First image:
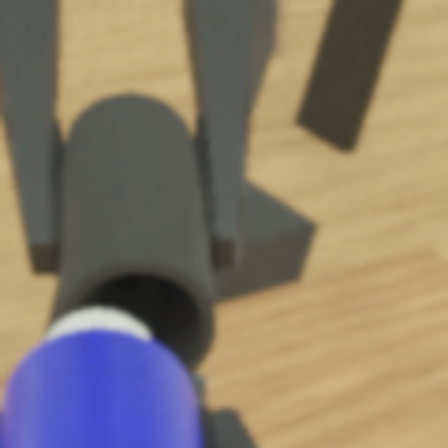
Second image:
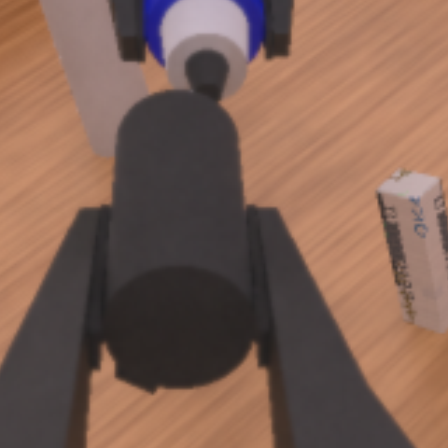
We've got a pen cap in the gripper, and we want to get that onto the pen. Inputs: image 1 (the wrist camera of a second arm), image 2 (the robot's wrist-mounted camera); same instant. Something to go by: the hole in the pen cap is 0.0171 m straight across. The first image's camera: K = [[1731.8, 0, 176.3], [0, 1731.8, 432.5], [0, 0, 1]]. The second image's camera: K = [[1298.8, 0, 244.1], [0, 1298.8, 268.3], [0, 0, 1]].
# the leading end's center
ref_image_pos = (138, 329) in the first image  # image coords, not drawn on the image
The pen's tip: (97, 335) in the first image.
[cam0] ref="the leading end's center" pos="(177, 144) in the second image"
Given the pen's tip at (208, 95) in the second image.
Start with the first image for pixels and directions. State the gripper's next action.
Swing the pen cap's back end 7 degrees away from the viewer, pivoting on its leading end. Shift the pen cap 5.2 mm to the left and 3.7 mm toward the viewer. Then guide it straight on.
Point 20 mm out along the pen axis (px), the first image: (95, 271)
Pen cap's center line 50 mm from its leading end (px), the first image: (129, 156)
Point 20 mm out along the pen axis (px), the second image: (212, 166)
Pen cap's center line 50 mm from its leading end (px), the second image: (179, 326)
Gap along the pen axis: 9.0 mm
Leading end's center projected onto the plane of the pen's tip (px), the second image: (177, 113)
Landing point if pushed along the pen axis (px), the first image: (140, 360)
